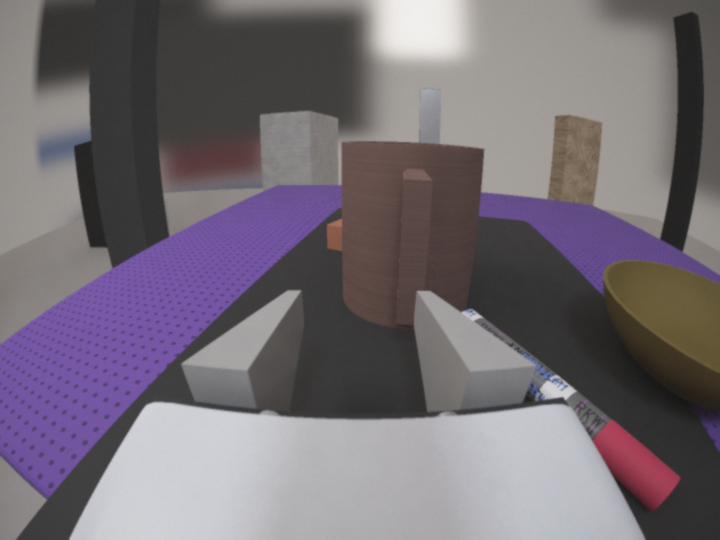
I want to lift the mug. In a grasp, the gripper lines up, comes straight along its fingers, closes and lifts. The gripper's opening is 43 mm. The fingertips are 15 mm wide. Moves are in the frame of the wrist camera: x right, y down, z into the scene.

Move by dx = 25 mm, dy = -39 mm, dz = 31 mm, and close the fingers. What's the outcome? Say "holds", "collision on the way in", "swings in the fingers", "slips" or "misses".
holds
